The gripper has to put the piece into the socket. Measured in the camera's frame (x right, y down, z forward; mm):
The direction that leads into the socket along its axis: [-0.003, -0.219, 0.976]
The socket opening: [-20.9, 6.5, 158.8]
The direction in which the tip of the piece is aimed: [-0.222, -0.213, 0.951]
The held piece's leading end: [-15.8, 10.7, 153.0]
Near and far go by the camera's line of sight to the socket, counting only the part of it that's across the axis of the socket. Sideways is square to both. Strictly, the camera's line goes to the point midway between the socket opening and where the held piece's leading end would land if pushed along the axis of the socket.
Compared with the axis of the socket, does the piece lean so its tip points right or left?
Left

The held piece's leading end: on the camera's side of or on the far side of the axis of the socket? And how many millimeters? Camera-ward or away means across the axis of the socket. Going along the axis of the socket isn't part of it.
Far side, 0.6 mm

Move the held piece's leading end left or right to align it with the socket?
Left

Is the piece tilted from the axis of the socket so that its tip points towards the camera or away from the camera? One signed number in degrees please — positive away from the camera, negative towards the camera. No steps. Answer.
5
